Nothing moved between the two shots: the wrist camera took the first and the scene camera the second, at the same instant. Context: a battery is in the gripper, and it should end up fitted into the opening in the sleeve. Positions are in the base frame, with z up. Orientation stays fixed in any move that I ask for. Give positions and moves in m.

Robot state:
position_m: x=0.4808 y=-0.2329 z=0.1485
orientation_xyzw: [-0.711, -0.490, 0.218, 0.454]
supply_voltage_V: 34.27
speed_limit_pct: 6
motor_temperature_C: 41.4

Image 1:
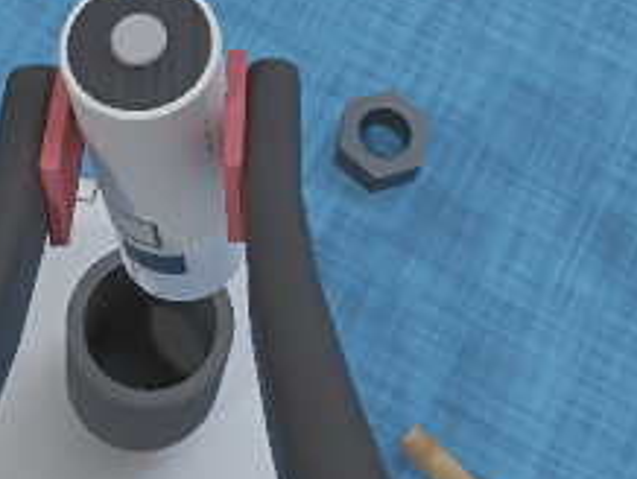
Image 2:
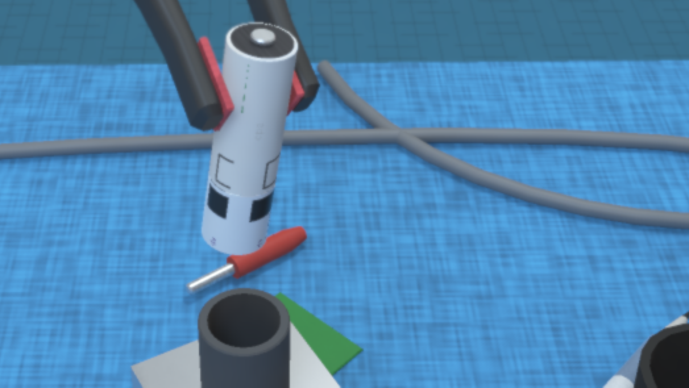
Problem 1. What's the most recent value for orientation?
[-0.711, -0.490, 0.218, 0.454]

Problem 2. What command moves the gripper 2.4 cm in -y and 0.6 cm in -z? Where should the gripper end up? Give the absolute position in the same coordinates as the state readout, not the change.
x=0.4808 y=-0.2569 z=0.1425
